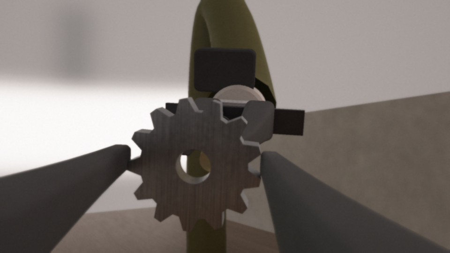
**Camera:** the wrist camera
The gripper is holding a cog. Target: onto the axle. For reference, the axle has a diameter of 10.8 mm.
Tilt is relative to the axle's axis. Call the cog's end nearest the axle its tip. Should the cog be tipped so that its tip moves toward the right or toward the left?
Its tip should move toward the left.
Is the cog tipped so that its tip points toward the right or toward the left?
Its tip points toward the right.
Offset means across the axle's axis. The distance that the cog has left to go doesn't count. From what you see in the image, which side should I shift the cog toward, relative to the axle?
The right
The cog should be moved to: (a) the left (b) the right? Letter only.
b
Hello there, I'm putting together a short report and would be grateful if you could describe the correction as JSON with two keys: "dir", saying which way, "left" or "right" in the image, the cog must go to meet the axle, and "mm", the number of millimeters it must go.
{"dir": "right", "mm": 6.2}
